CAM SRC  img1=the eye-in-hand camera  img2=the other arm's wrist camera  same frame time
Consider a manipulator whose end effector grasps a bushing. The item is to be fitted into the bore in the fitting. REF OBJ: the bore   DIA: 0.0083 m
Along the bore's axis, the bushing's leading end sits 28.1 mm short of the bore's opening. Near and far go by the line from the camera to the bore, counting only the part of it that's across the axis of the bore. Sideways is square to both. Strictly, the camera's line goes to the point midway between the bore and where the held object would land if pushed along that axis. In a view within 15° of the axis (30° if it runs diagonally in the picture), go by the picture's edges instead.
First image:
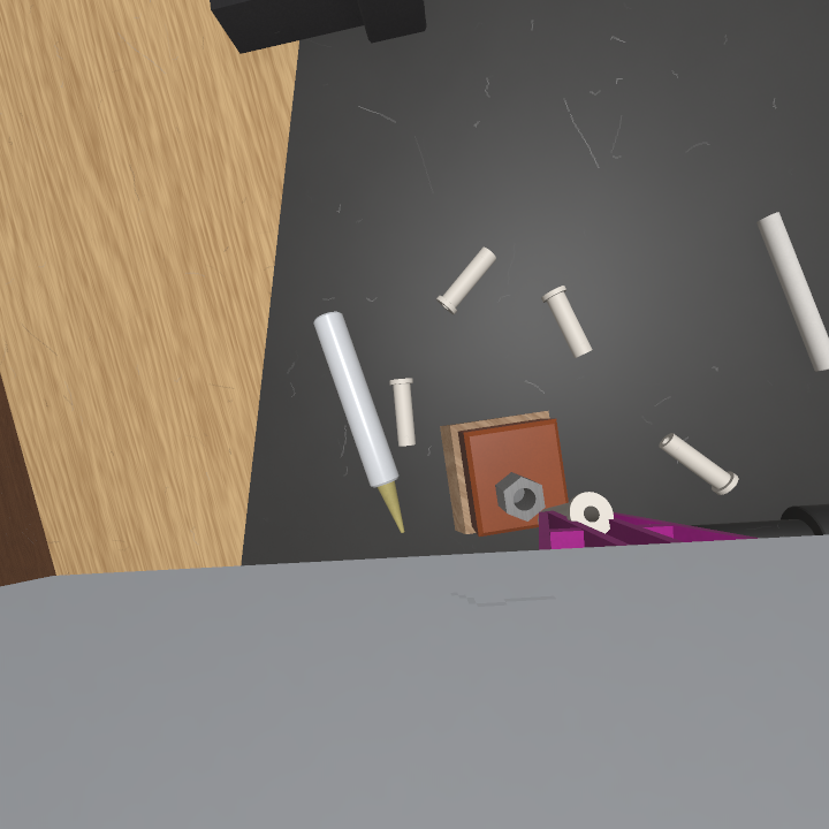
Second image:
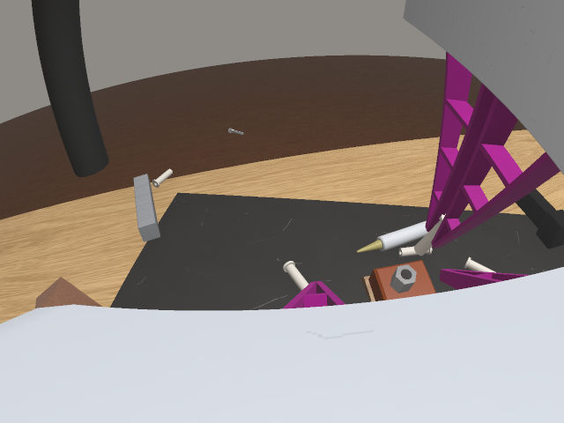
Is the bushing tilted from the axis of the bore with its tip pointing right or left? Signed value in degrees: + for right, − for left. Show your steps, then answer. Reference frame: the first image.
Tip at [550, 521]
20 mm back along its center line: [576, 516]
If it were straight, that would be at [578, 540]
The difference has a component of 0.9 px left
At about 3.88 px/mm, that's 0.9 / 3.88 = 0.2 mm
Its tail end leans asin(0.2 / 20) = 1° that way, so its tip points right
Answer: 1

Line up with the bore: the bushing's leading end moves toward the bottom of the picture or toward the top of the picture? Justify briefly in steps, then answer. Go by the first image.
Tip at [550, 521], bore at [524, 499]
Gap along the axis ≈ 28.1 mm
Pushed straight in, it lands at [522, 502]
Its miss has a component of 2.9 px toward the bottom of the picture
Scale that way ≈ 2.76 px/mm
Offset = 2.9 / 2.76 = 1.1 mm
Answer: up

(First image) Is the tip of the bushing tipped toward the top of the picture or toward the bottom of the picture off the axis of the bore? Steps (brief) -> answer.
Tip at [550, 521]
20 mm back along its center line: [576, 516]
If it were straight, that would be at [578, 540]
The difference has a component of 22.9 px toward the top of the picture
At about 3.95 px/mm, that's 22.9 / 3.95 = 5.8 mm
Its tail end leans asin(5.8 / 20) = 17° that way, so its tip points toward the bottom of the picture
Answer: down

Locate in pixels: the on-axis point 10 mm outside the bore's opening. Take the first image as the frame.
[533, 505]

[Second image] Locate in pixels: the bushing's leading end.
[419, 250]

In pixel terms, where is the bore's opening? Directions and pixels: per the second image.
[406, 274]

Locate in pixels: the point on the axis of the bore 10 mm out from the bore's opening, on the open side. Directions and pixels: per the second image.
[411, 266]

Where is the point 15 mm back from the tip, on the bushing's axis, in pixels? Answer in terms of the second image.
[433, 235]

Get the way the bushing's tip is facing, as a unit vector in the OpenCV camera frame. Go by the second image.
[-0.29, 0.63, 0.72]

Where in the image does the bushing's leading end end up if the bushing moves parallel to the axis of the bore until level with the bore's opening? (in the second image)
[404, 273]
